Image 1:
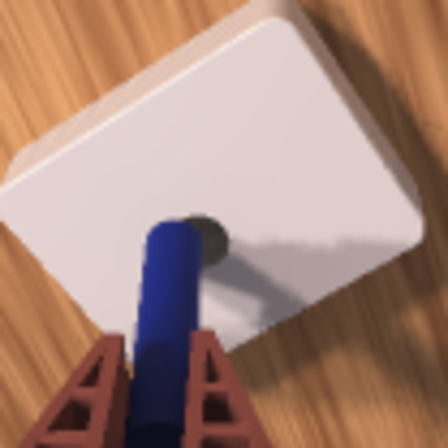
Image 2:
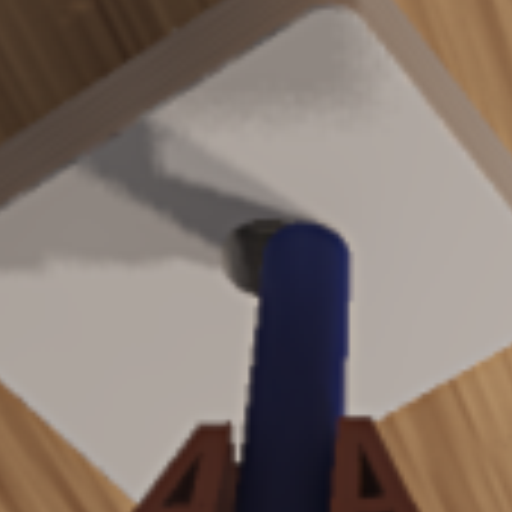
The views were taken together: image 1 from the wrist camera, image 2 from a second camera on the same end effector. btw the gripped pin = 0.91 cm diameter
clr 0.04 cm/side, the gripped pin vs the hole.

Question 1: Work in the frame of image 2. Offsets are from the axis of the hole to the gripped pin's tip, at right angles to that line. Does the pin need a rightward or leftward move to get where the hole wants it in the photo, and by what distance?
Leftward, 4.0 mm
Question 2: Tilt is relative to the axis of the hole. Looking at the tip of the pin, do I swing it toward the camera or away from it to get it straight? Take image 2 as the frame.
Toward
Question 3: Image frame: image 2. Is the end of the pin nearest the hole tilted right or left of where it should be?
right
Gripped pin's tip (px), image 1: (174, 244)
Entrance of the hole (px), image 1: (199, 242)
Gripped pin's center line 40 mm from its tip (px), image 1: (162, 404)
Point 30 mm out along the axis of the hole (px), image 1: (186, 346)
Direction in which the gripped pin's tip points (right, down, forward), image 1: [-0.09, -0.58, 0.81]
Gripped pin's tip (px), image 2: (307, 259)
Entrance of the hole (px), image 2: (268, 259)
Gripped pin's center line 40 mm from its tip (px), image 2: (288, 504)
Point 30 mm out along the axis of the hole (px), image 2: (261, 447)
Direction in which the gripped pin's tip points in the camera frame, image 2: [-0.09, -0.58, 0.81]
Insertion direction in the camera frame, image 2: [-0.12, -0.62, 0.77]
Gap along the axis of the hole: 0.05 cm
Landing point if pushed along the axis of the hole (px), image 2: (307, 257)
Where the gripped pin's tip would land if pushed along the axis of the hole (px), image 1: (174, 242)
